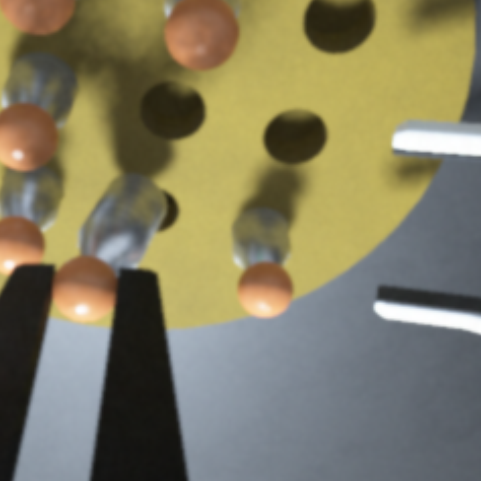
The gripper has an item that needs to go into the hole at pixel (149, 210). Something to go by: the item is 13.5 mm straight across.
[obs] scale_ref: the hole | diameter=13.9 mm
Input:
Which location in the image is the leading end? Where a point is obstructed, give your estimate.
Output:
(137, 198)
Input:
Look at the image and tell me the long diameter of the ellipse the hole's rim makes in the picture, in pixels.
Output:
60 px
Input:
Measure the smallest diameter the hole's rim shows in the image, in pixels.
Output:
47 px
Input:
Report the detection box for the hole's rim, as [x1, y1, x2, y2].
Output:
[119, 186, 179, 233]
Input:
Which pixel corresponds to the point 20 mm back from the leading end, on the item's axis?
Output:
(103, 256)
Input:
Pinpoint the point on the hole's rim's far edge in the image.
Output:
(146, 233)
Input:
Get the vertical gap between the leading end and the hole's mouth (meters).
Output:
0.0079 m
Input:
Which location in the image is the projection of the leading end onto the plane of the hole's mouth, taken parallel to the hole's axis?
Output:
(140, 177)
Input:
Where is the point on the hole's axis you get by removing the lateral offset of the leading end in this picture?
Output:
(147, 232)
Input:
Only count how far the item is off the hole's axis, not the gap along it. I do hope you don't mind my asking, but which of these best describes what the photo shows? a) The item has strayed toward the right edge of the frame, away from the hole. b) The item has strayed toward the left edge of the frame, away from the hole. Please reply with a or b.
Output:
b
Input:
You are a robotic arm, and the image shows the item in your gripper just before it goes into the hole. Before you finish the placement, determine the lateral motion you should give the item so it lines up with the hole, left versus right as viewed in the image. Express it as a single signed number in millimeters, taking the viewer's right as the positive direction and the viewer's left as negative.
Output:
+2.9 mm
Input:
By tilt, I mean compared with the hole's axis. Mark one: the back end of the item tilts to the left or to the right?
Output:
left
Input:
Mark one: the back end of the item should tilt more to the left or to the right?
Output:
right
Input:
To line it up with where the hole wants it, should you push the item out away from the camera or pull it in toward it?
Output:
Push out
